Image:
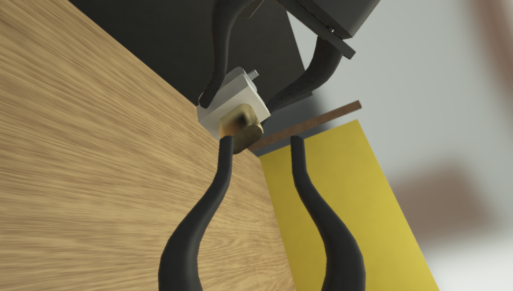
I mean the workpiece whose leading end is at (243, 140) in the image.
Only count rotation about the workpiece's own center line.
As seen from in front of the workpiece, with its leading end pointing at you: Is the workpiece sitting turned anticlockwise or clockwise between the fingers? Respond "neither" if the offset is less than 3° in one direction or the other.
Clockwise
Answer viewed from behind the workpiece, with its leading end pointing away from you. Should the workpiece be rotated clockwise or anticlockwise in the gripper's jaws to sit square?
Clockwise
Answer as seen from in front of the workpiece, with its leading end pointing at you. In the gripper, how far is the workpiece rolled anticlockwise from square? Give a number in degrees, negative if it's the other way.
-23
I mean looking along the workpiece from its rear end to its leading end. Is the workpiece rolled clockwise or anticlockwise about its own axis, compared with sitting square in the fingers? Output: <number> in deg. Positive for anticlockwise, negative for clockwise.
23
